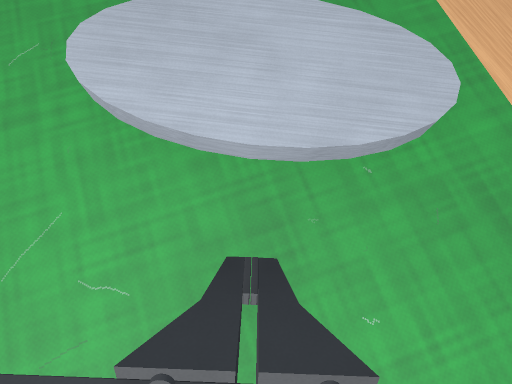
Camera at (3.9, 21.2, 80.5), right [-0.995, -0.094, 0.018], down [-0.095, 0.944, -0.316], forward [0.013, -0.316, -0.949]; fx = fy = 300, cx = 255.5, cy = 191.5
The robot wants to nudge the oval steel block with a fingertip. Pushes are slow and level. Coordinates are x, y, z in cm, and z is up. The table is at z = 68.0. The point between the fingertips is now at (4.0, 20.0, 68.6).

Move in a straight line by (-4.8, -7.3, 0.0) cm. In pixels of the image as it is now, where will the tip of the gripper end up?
(369, 109)

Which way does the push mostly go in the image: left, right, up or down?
up

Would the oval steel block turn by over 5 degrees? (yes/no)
yes
